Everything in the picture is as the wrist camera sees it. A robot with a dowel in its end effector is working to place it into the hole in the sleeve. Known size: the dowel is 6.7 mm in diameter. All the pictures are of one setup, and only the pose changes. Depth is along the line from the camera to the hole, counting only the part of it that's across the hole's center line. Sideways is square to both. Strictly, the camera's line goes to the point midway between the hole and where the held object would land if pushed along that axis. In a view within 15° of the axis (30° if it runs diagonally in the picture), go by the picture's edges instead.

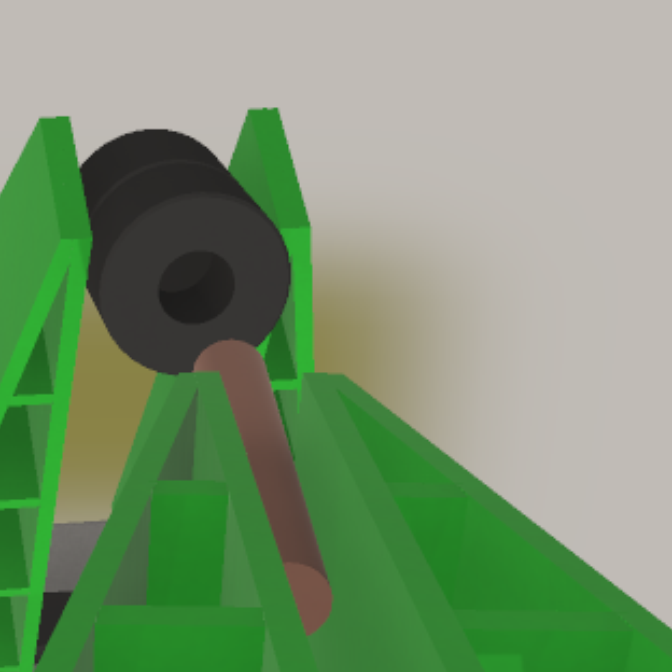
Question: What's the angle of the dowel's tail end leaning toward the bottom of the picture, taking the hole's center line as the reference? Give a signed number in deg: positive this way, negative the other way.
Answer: 0

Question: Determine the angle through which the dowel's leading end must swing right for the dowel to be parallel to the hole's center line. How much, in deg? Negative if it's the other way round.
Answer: -9

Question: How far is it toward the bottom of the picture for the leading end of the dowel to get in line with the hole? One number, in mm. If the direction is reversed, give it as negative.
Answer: -3.3
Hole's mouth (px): (196,287)

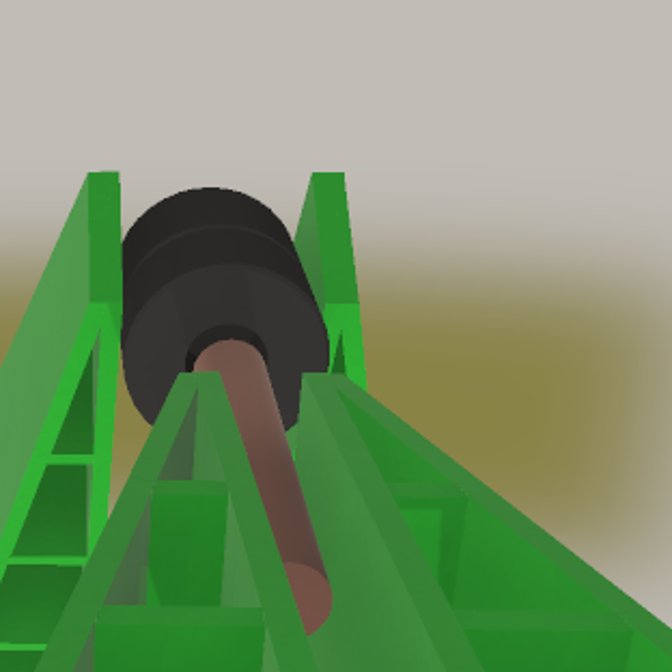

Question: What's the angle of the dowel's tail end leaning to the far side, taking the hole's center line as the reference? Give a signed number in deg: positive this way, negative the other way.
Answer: 0

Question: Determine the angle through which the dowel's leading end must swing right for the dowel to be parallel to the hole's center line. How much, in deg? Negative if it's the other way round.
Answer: 0

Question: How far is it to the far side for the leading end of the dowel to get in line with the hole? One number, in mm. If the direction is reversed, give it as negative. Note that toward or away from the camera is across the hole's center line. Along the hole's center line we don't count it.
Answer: 0.0
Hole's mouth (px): (226,362)

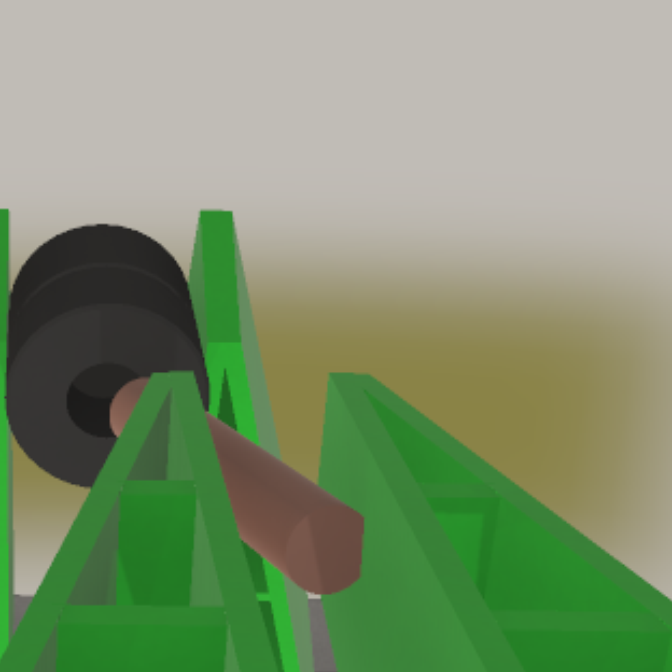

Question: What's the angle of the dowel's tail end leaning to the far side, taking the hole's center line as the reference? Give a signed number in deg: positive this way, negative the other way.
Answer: -9

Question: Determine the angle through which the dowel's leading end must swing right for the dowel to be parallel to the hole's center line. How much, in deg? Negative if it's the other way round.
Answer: 17

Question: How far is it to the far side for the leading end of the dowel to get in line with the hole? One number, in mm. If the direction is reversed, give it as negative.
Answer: -0.7
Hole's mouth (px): (107,400)

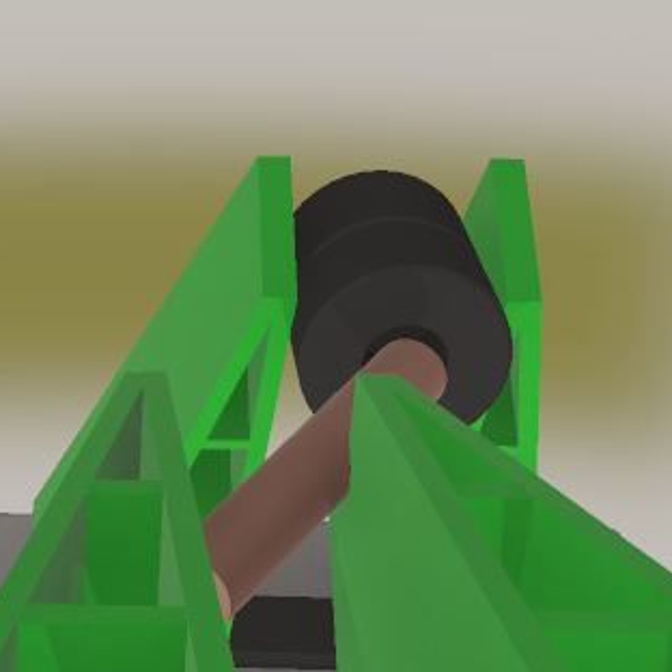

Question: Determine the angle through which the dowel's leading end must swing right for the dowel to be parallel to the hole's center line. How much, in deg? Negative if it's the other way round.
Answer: -30

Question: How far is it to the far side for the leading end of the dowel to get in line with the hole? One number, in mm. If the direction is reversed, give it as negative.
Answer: 0.5
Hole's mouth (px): (405,362)

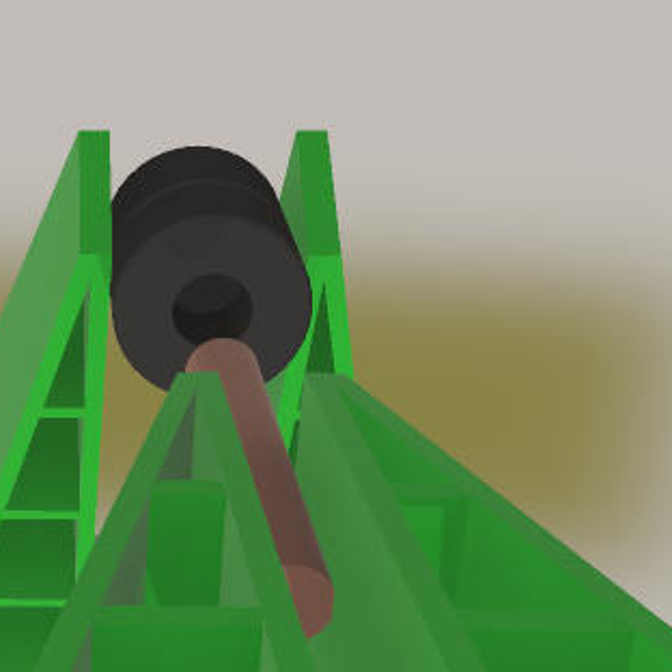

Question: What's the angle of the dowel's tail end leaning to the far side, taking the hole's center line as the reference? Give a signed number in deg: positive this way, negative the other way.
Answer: 1

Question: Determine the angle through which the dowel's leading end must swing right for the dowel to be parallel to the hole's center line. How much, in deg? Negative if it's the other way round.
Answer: 1

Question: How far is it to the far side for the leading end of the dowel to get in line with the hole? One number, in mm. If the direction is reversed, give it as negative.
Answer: -2.2
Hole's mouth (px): (212,311)

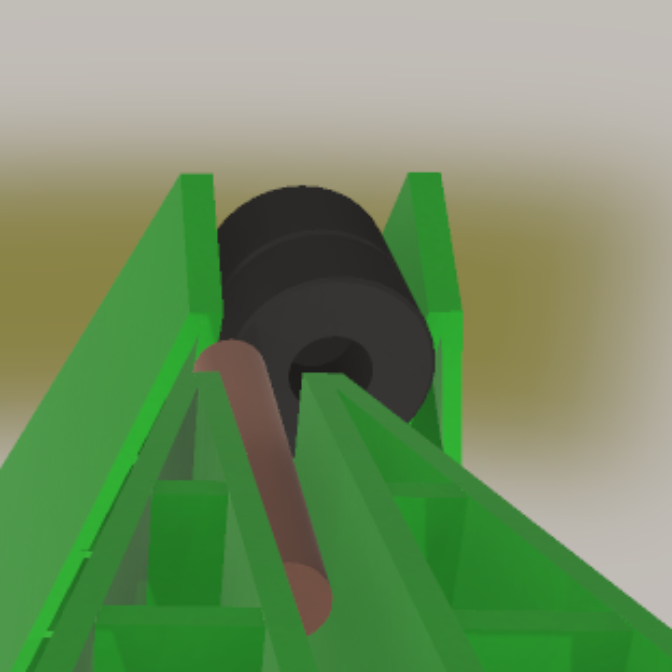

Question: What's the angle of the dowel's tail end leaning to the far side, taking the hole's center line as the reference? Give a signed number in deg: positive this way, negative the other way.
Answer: -4

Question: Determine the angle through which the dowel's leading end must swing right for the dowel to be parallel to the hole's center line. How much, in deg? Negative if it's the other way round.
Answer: 0

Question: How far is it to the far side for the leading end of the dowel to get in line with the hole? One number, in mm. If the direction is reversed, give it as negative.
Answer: 3.5
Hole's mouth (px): (330,373)

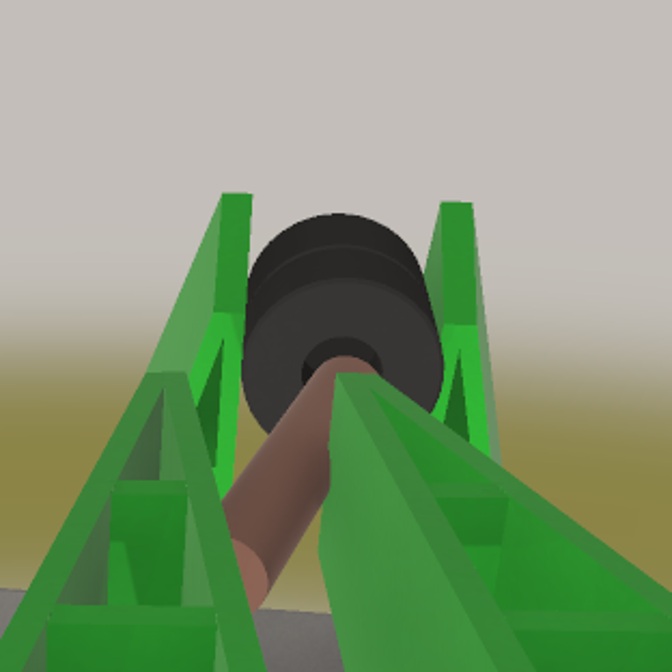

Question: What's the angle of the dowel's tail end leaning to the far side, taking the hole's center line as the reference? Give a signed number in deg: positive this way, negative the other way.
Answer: -3

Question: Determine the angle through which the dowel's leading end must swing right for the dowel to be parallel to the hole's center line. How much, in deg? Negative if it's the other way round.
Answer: -15

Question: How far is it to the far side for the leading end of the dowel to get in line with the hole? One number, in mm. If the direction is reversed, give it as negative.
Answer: 2.0
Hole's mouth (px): (341,374)
